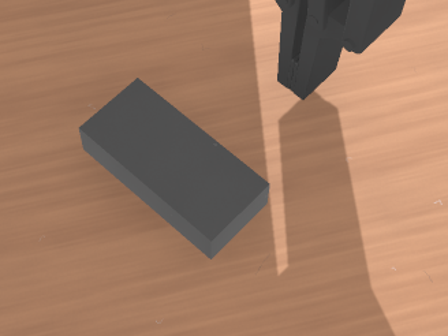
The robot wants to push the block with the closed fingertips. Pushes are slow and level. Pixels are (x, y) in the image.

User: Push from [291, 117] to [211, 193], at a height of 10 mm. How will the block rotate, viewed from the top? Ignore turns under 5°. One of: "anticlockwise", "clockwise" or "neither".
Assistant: clockwise
